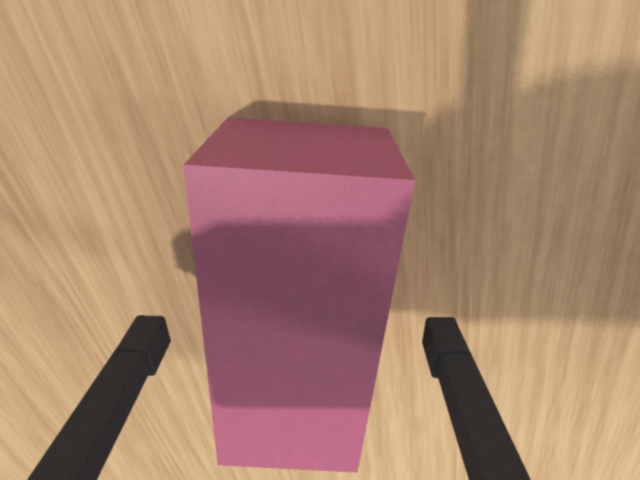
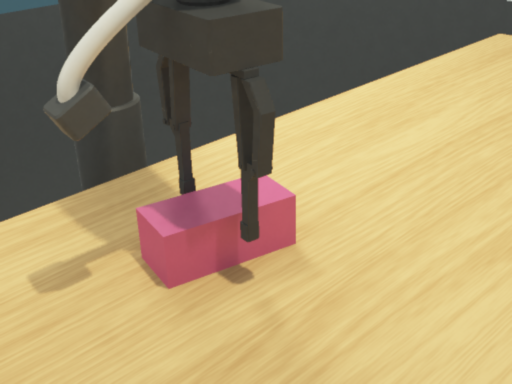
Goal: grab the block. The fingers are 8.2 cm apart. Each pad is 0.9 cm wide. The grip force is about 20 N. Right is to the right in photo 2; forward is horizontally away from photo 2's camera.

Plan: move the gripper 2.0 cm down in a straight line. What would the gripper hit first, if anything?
Nothing
